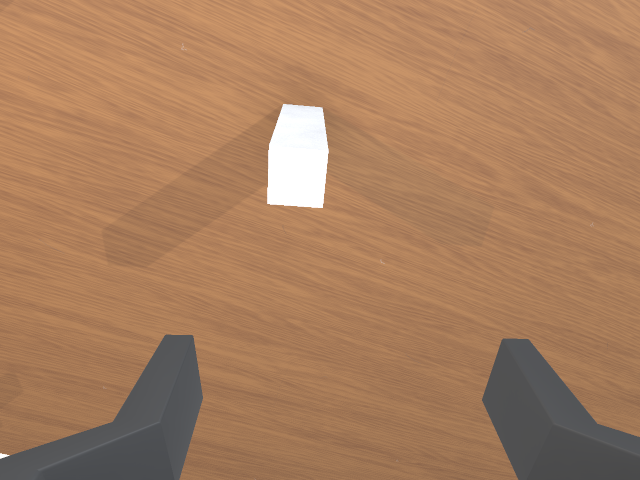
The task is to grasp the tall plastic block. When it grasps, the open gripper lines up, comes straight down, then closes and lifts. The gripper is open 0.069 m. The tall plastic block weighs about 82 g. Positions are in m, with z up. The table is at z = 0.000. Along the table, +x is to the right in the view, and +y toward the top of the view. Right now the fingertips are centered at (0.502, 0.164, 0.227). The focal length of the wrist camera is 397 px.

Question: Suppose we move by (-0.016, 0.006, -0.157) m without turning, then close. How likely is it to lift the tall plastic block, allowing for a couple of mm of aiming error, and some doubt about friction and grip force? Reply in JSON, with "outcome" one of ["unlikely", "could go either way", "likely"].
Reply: {"outcome": "likely"}

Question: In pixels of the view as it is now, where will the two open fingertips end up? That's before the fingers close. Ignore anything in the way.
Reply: (237, 151) and (358, 155)

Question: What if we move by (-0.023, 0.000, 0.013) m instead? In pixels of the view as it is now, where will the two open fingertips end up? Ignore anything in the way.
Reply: (67, 420) and (405, 421)

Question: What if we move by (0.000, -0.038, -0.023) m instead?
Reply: (233, 398) and (440, 400)

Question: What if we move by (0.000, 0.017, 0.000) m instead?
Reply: (186, 311) and (507, 315)

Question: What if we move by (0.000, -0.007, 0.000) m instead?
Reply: (202, 388) and (485, 390)
